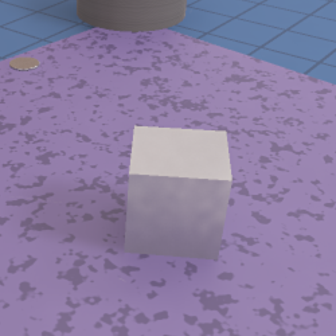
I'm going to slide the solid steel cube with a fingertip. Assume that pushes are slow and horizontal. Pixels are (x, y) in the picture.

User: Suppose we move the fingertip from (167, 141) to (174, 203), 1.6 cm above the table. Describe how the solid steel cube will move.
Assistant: It slides along with almost no turn.
